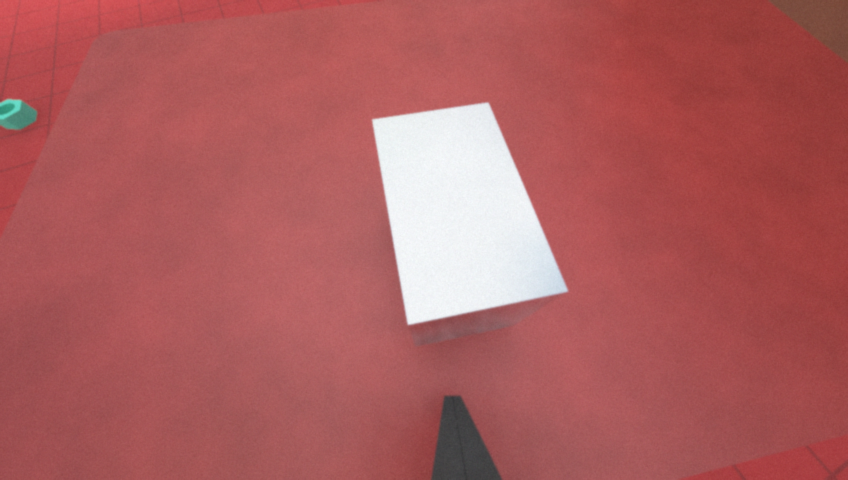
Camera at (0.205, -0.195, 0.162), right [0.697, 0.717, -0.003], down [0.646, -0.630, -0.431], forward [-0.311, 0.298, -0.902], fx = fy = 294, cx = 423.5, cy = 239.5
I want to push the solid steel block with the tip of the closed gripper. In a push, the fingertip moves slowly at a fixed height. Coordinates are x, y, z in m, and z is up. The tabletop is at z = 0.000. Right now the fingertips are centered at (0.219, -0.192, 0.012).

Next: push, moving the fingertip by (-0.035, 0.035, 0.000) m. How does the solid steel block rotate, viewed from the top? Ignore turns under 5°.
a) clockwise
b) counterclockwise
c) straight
c

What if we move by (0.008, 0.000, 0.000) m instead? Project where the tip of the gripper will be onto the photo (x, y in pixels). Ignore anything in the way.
(465, 417)

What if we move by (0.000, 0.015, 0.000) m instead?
(474, 376)
